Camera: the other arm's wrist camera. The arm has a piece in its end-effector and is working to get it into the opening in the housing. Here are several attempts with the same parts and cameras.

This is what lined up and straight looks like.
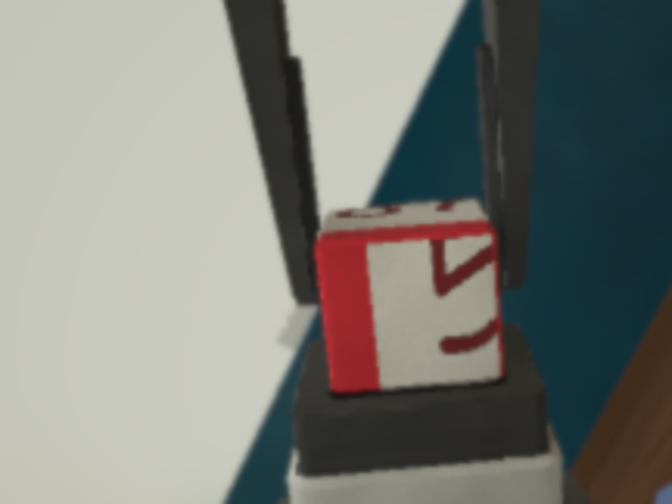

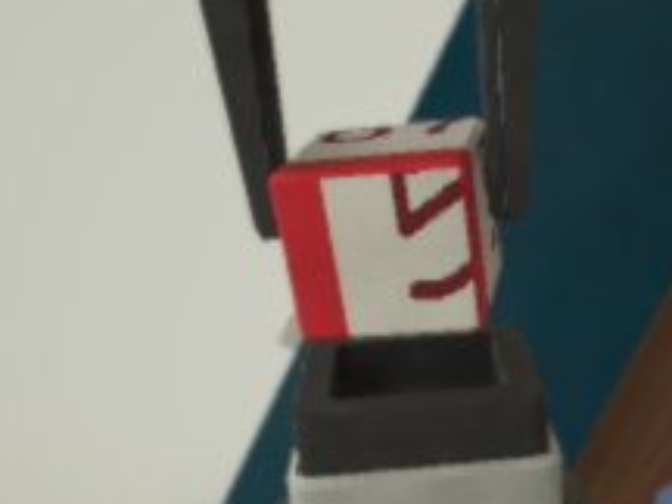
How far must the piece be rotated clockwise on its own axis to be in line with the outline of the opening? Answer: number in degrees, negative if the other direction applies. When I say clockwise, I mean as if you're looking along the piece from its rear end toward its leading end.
-12
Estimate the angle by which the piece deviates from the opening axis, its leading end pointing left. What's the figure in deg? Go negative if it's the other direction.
-4
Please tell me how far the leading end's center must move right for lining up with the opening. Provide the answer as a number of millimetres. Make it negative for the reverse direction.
0
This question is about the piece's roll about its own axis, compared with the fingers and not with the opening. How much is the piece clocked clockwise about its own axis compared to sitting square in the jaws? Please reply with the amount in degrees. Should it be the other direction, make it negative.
12
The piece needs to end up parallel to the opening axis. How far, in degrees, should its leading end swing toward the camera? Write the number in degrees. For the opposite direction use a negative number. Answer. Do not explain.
6
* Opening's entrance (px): (416, 363)
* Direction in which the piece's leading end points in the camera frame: [0.11, 0.89, 0.44]

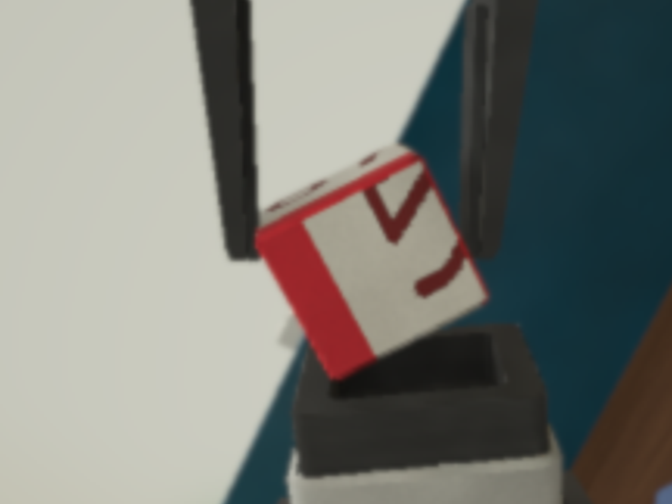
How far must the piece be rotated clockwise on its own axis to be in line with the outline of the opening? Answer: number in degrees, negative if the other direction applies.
7
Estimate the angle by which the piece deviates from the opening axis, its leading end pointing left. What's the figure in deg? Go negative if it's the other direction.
-22
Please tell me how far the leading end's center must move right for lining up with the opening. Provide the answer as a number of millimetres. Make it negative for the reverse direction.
1
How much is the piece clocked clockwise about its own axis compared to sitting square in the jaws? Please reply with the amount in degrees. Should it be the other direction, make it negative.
1
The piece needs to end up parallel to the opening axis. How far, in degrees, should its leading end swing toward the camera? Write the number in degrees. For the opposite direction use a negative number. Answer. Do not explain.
1
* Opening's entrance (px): (416, 363)
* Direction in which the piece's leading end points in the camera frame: [0.42, 0.84, 0.35]

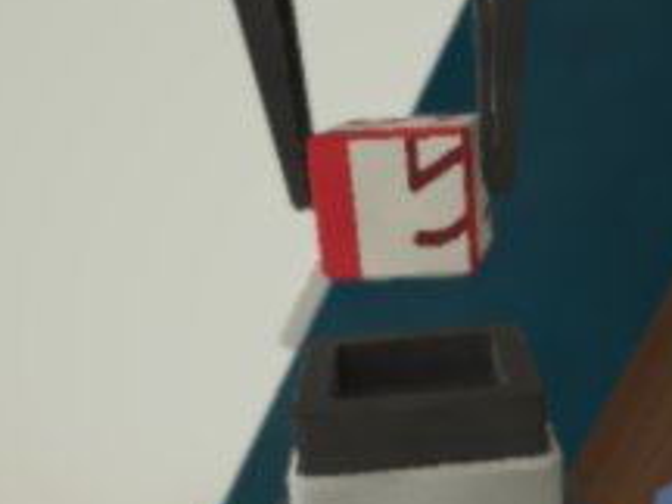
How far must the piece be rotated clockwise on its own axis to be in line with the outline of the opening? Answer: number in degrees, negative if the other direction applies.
-13
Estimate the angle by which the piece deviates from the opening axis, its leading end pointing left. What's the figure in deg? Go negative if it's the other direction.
0
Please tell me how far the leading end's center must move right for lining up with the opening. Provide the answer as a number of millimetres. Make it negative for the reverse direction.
-1
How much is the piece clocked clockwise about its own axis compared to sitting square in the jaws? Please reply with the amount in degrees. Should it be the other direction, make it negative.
13
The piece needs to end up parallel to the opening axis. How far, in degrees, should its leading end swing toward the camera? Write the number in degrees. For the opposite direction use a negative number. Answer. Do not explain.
0
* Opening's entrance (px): (416, 363)
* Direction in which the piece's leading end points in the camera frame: [0.06, 0.94, 0.34]

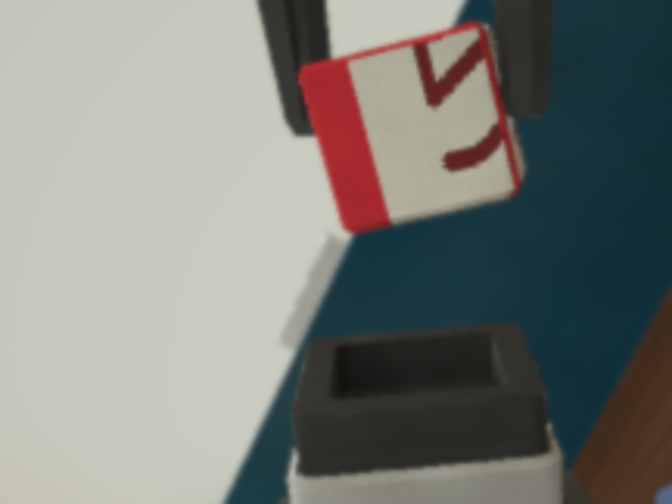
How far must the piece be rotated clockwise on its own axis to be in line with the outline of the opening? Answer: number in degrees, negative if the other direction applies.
-9
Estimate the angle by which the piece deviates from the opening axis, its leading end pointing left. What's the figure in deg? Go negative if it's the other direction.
-10
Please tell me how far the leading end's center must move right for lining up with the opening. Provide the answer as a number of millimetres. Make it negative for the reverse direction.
-5
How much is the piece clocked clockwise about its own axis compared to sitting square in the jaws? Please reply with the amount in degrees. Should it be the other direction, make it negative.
-13
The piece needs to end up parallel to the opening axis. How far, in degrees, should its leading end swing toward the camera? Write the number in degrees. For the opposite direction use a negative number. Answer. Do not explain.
-3
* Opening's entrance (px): (416, 363)
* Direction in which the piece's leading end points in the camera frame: [0.23, 0.93, 0.29]

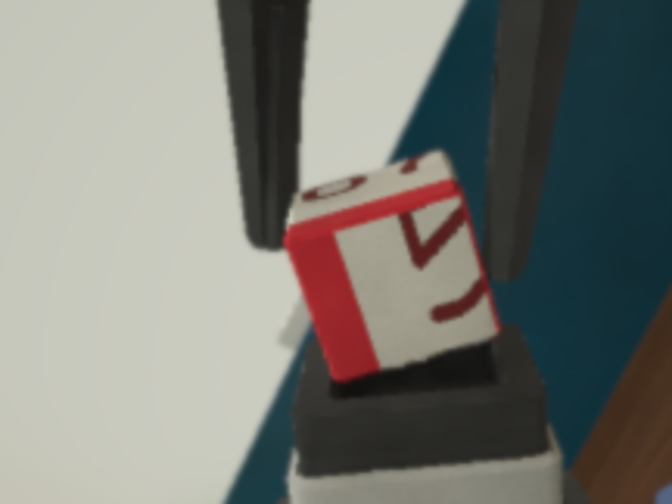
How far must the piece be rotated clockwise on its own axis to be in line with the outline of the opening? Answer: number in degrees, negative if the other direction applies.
1
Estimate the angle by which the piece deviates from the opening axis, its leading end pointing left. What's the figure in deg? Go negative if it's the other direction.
-12
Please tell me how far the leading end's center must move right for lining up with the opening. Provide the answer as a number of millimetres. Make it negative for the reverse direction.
0
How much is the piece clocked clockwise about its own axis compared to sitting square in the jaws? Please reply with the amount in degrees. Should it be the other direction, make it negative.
-27
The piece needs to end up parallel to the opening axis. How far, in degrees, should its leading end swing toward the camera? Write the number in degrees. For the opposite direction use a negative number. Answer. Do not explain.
6
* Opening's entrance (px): (416, 363)
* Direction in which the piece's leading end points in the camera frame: [0.25, 0.86, 0.44]

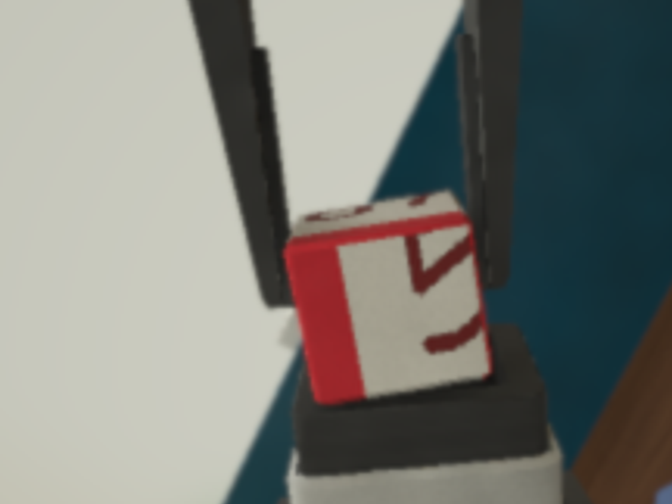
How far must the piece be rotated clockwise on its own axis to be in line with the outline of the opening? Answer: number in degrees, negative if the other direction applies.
2
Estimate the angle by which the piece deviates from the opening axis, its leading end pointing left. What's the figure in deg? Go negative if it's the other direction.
-4
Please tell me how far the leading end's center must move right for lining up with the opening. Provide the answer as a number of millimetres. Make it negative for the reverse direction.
2
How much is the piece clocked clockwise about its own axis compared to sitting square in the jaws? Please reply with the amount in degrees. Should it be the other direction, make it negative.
0
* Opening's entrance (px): (416, 363)
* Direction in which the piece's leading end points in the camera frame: [0.14, 0.93, 0.34]
